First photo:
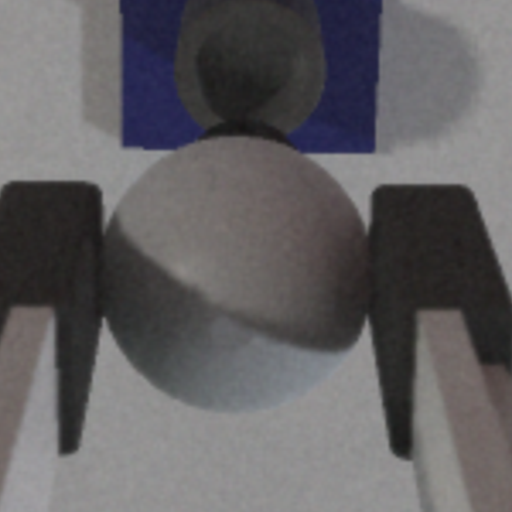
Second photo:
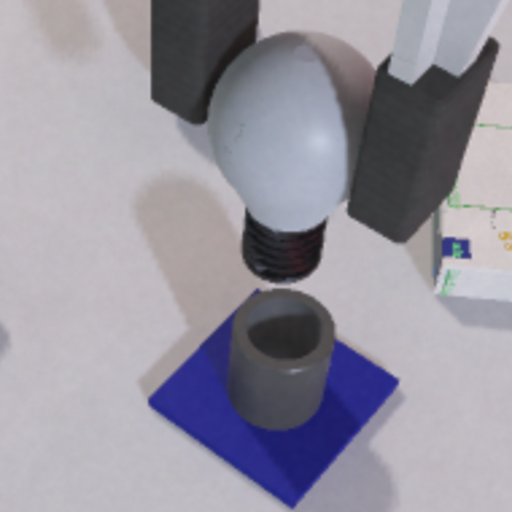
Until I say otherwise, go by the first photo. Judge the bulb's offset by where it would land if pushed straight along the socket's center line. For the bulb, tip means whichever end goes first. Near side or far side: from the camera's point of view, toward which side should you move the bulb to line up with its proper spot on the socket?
Near side
